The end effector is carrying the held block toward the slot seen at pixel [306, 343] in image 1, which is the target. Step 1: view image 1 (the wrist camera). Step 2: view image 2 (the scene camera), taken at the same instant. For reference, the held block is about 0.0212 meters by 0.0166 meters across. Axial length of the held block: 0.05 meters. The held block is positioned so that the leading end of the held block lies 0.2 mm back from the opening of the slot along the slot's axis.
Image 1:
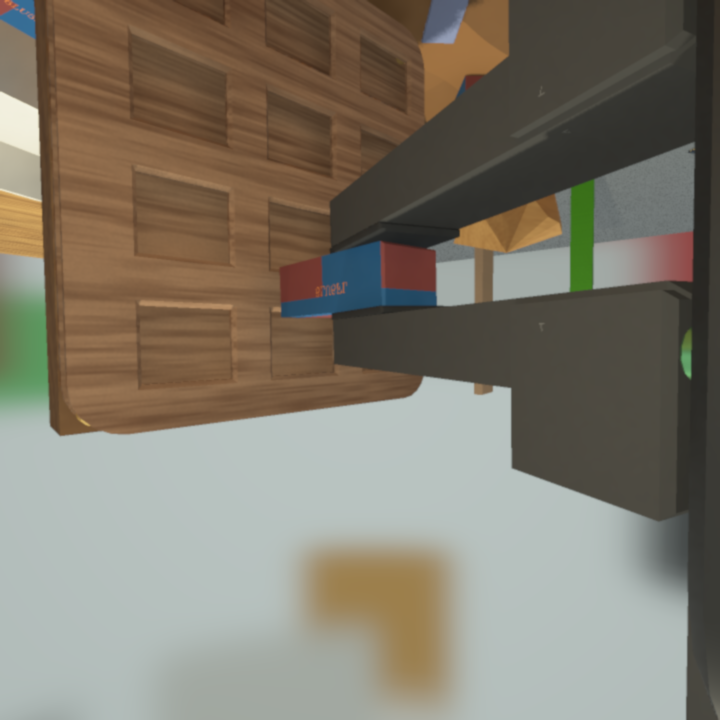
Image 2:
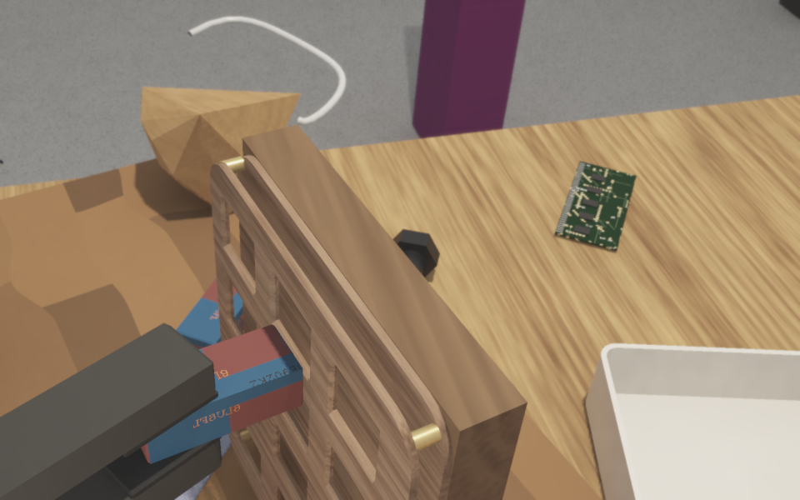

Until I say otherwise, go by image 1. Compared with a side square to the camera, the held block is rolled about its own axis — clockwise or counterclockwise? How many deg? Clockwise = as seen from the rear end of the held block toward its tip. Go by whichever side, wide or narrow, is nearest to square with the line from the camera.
Clockwise, 10°
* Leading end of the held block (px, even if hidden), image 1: [306, 294]
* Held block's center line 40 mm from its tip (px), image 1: [386, 281]
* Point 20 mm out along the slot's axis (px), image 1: [342, 343]
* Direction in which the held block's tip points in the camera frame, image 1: [-0.66, -0.02, 0.76]
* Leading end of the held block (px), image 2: [289, 363]
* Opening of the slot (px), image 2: [289, 324]
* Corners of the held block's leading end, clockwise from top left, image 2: [275, 326], [302, 368], [302, 401], [276, 359]
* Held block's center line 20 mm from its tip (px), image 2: [228, 385]
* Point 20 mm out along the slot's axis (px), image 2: [226, 345]
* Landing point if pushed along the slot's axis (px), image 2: [289, 363]
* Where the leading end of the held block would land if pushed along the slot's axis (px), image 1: [305, 294]
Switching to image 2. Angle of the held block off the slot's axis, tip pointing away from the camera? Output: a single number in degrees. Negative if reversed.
0
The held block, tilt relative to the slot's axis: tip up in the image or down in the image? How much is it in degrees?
0°
